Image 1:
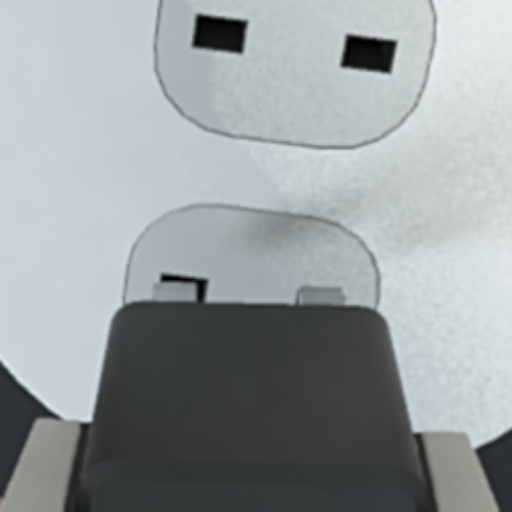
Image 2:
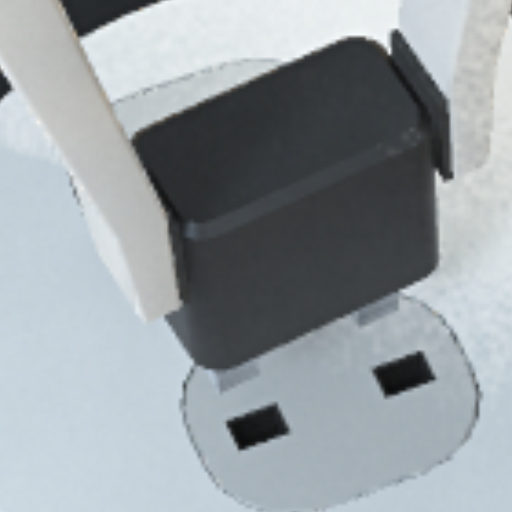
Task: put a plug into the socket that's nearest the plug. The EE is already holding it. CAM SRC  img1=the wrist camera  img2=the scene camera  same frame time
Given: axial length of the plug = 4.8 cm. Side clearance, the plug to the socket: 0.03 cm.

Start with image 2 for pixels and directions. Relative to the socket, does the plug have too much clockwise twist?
No.
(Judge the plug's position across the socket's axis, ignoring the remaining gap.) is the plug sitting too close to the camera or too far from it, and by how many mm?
too far from the camera, 5 mm
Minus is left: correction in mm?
3 mm
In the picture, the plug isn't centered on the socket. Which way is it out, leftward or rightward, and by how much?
Leftward, 3 mm
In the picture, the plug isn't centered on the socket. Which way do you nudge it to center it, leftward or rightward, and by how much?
Rightward, 3 mm
